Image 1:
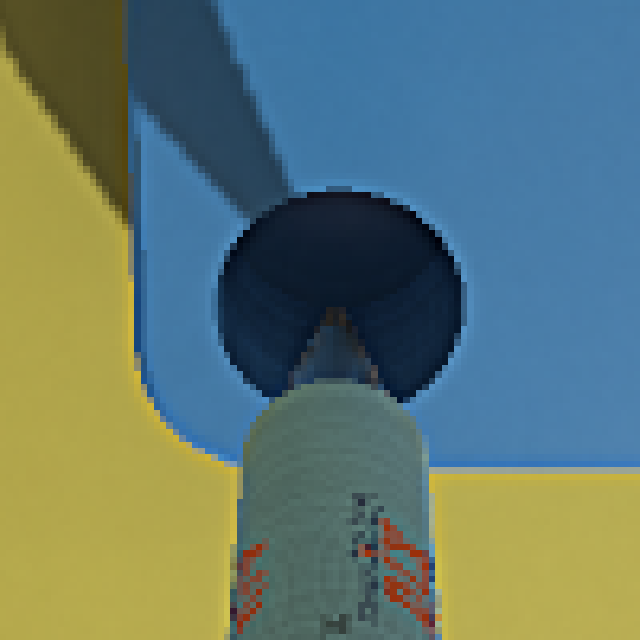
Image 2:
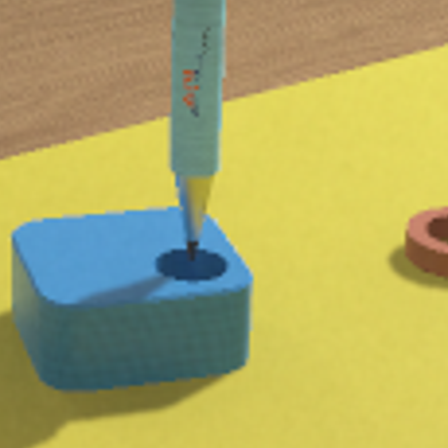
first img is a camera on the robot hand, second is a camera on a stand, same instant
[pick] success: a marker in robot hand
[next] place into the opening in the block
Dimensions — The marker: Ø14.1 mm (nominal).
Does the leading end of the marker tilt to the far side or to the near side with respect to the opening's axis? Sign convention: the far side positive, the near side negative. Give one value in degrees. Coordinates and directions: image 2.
0
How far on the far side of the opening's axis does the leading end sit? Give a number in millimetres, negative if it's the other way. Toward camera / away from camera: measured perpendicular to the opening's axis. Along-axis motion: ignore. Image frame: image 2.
0
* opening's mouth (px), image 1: (339, 306)
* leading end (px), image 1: (335, 313)
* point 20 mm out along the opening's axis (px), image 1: (340, 406)
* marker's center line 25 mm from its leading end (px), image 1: (334, 442)
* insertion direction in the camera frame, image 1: [0.00, -0.42, 0.91]
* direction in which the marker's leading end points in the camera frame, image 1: [0.00, -0.41, 0.91]
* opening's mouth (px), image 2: (191, 264)
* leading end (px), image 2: (191, 260)
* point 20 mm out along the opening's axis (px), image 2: (193, 201)
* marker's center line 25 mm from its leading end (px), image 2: (194, 180)
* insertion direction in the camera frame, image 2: [-0.05, 0.86, 0.51]
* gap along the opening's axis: 2 mm
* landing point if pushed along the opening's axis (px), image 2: (191, 265)
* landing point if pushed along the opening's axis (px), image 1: (335, 306)
